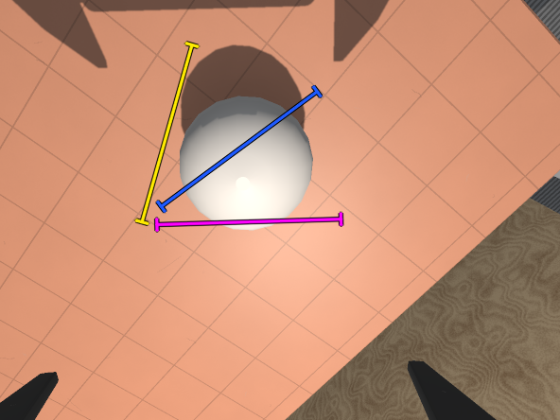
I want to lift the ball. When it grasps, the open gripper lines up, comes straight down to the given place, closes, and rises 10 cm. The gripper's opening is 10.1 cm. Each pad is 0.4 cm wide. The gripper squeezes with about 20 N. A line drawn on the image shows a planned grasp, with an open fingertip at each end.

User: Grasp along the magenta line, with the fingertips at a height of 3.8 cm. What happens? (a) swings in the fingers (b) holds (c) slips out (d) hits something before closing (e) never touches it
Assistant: c
